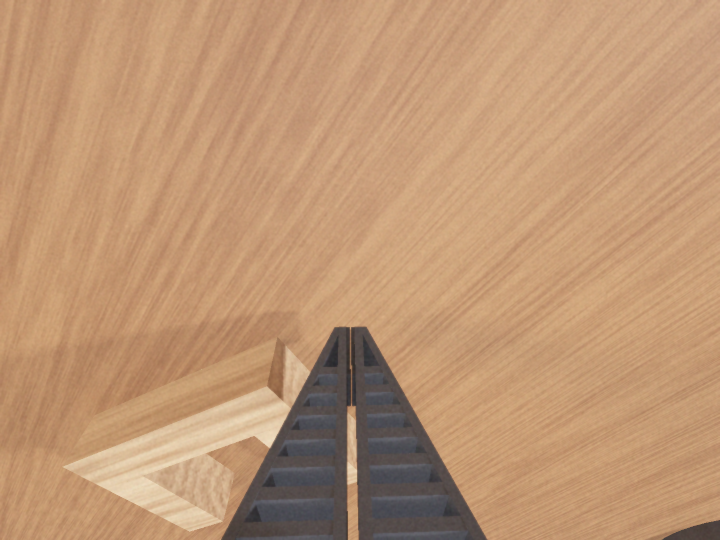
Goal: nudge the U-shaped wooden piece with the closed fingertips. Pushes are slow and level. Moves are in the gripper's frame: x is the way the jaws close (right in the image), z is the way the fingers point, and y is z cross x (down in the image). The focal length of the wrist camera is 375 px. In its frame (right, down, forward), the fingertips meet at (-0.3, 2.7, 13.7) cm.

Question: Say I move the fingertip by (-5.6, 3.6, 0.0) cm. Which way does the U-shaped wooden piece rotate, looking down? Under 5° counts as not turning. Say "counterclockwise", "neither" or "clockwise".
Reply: counterclockwise
